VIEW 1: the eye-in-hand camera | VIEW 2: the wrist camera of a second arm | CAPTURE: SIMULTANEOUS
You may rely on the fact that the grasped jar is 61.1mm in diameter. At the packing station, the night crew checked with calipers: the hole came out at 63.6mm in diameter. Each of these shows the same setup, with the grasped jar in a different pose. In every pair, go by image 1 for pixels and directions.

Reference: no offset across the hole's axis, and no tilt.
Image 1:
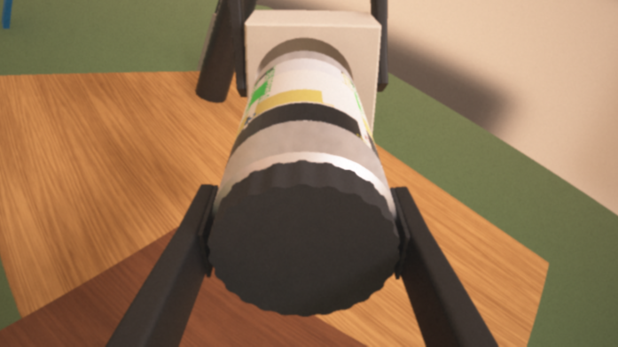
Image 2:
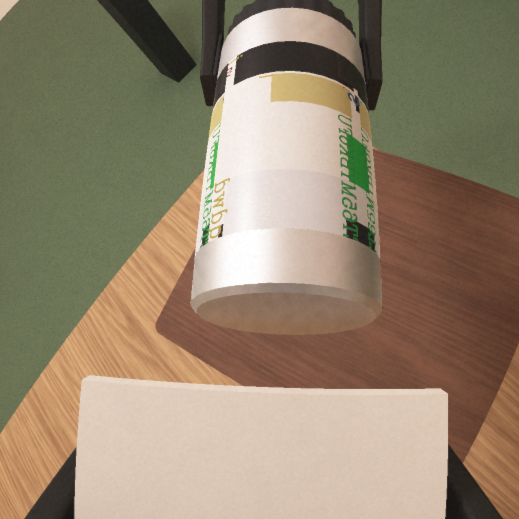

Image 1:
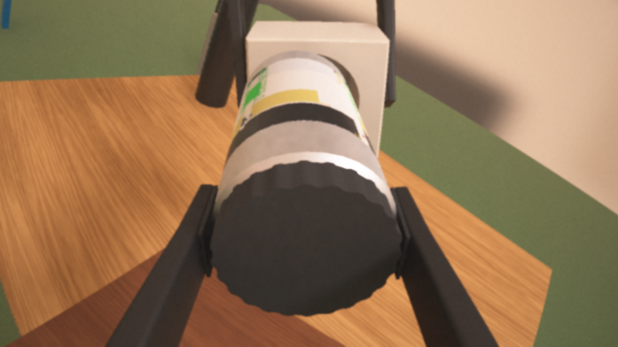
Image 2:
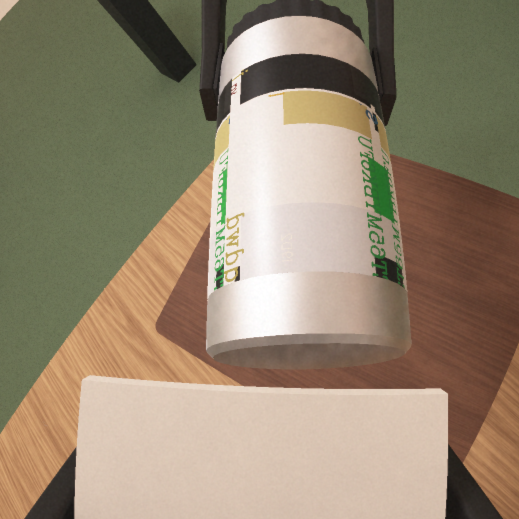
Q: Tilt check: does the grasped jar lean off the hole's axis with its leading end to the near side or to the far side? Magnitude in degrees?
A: 0 deg

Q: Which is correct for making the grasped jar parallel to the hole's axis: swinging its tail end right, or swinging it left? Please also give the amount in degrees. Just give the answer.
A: 3 deg left
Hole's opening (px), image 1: x=308, y=103
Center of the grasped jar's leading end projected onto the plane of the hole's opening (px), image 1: x=296, y=93
